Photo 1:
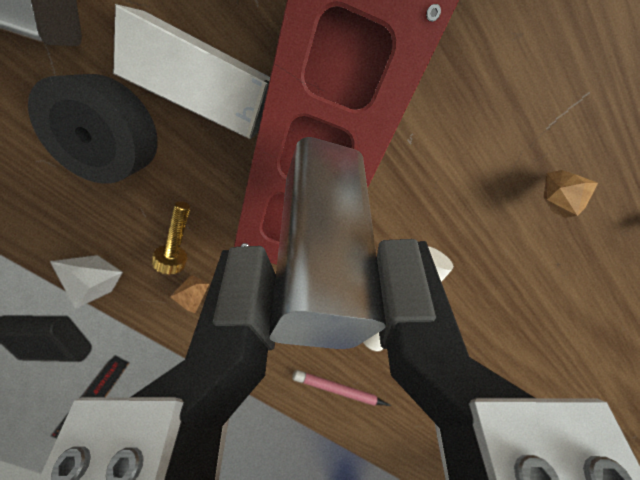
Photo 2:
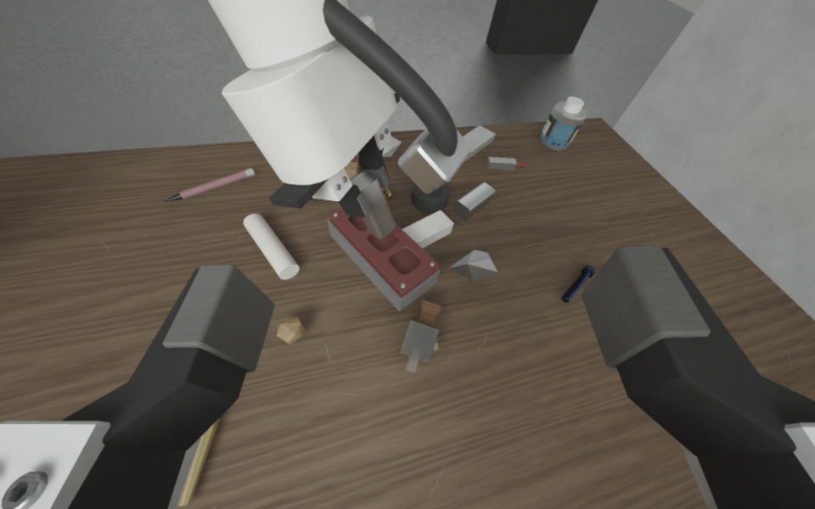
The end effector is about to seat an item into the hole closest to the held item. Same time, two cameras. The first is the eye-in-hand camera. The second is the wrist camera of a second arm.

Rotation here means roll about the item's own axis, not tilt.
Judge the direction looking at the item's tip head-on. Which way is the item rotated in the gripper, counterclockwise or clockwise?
Counterclockwise
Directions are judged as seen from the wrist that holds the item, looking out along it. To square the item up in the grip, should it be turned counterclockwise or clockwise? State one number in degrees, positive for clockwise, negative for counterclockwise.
-23
